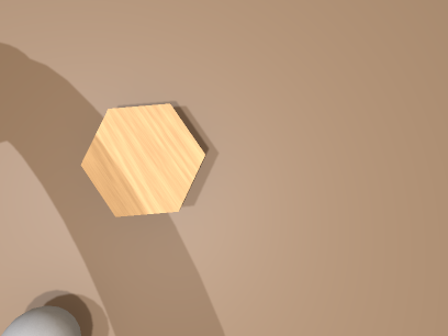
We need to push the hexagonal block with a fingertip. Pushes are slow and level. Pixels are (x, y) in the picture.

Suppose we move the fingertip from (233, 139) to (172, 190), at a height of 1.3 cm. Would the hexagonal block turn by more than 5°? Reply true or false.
true
